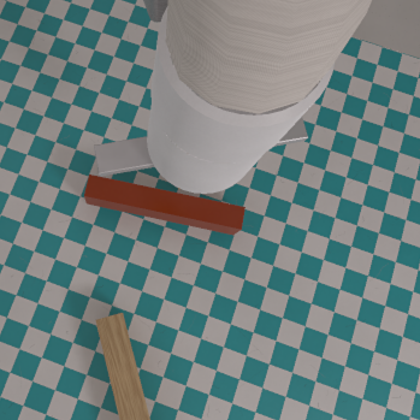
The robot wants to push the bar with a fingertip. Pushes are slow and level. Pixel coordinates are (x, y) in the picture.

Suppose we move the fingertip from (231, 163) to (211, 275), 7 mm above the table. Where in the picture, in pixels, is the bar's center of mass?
(163, 205)

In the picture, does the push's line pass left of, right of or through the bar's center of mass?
Right of it

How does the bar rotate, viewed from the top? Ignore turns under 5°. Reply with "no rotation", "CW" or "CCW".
CW
